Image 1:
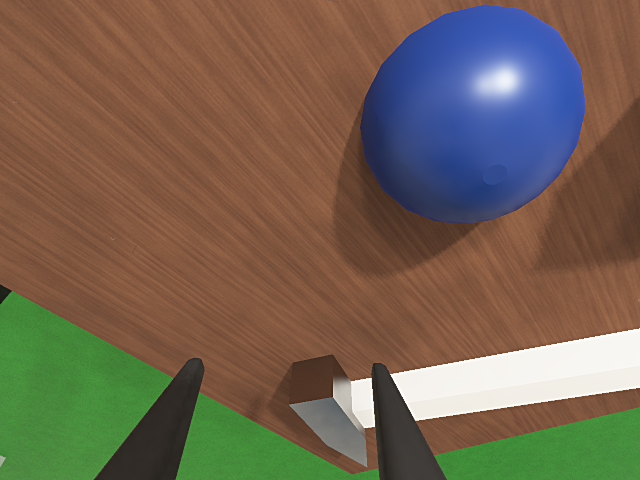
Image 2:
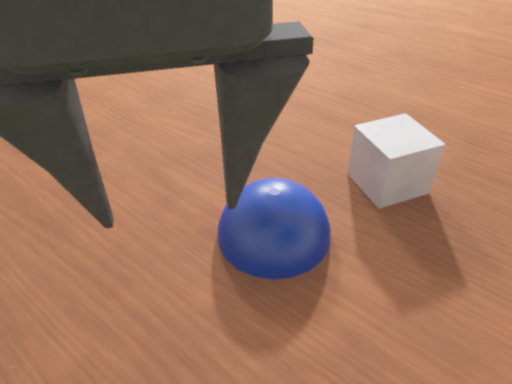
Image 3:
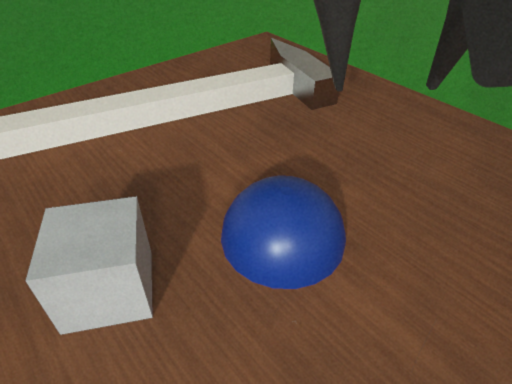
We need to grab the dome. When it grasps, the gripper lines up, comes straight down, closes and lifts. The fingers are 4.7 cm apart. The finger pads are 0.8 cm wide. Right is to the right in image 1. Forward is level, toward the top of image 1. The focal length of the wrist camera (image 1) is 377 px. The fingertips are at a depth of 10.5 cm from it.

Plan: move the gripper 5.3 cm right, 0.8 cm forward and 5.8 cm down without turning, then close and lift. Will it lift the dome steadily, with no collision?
No.

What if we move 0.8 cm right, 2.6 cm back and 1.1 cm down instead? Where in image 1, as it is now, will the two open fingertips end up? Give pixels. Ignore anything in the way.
(248, 376) and (384, 380)

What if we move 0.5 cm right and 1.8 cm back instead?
(230, 395) and (383, 400)

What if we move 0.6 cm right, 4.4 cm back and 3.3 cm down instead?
(258, 351) and (370, 354)

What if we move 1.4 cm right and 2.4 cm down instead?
(264, 299) and (408, 303)
